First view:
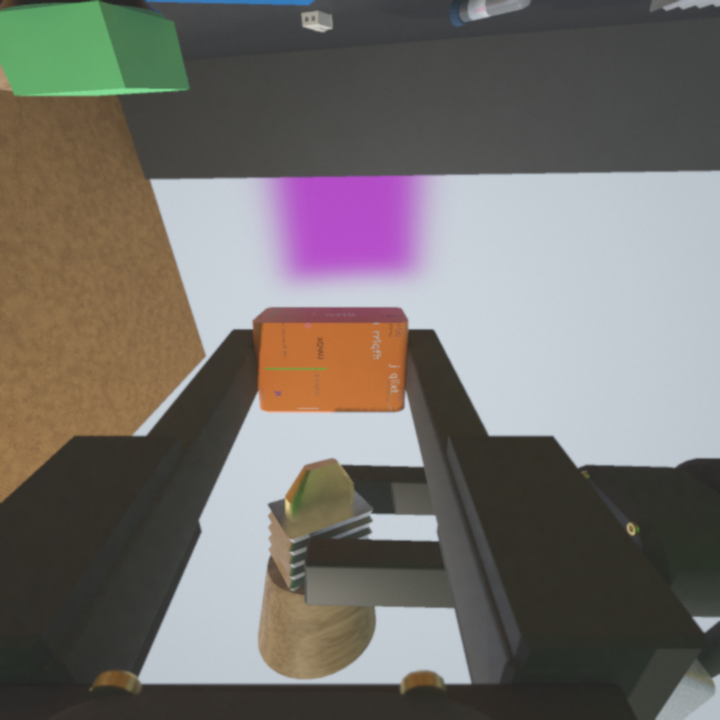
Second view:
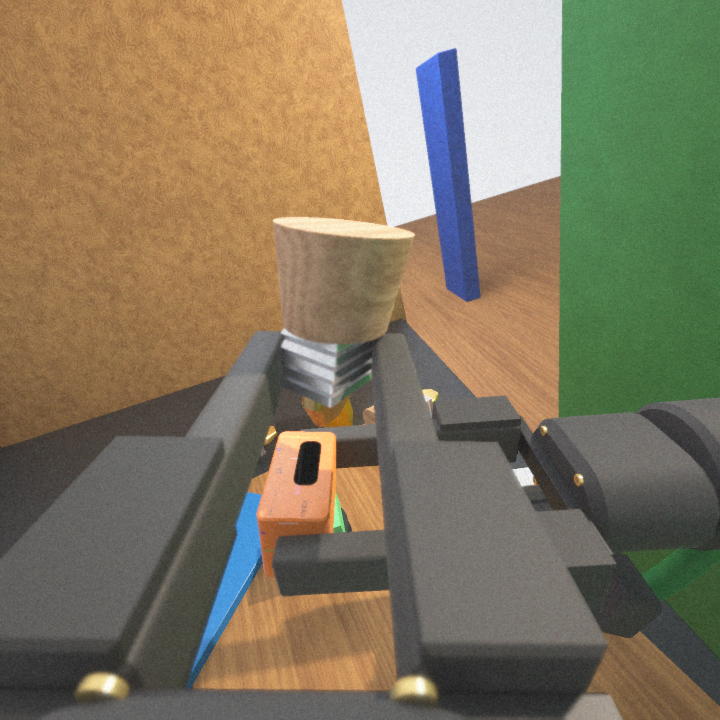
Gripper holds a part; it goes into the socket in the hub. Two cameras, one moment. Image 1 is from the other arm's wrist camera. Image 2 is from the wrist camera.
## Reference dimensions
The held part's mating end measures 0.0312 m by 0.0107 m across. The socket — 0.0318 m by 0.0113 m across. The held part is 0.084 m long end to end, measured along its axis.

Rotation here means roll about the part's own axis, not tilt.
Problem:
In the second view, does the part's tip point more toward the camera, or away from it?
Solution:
Away

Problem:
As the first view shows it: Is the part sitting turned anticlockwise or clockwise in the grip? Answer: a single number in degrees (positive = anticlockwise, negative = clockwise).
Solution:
+31

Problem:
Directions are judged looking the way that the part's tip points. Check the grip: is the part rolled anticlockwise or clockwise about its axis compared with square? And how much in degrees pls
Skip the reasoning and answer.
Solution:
Clockwise, 31°
